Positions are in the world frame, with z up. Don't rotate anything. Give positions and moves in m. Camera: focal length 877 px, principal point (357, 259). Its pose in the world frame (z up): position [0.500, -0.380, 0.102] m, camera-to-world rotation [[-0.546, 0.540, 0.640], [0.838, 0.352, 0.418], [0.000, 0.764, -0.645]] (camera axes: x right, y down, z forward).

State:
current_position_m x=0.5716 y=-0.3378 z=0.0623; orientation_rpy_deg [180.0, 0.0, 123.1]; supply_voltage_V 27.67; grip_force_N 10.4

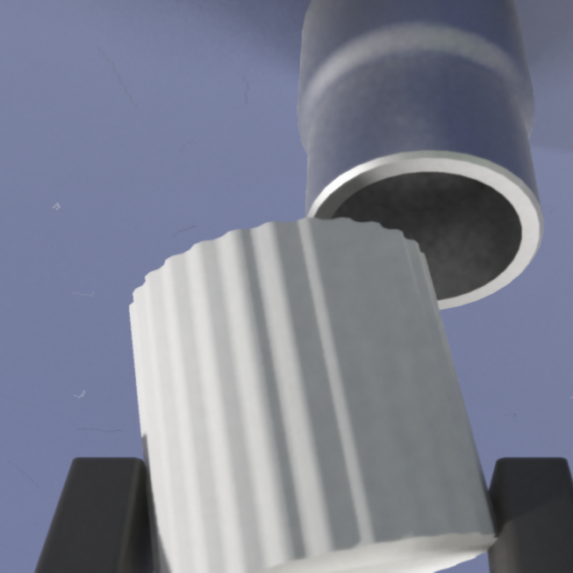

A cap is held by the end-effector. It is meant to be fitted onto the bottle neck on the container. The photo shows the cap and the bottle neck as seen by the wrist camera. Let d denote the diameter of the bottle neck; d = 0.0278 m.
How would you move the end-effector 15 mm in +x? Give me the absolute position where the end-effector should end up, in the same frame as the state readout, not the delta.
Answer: x=0.5866 y=-0.3378 z=0.0623
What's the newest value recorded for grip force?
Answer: 10.4 N
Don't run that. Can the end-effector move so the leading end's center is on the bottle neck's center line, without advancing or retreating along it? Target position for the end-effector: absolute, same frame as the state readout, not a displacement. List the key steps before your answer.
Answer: Now at x=0.5716 y=-0.3378 z=0.0623
Move by x=-0.0105 y=0.0126 z=0.0000
x: 0.5716 - 0.0105 = 0.5611
y: -0.3378 + 0.0126 = -0.3252
z: 0.0623 + 0.0000 = 0.0623
Answer: x=0.5611 y=-0.3252 z=0.0623
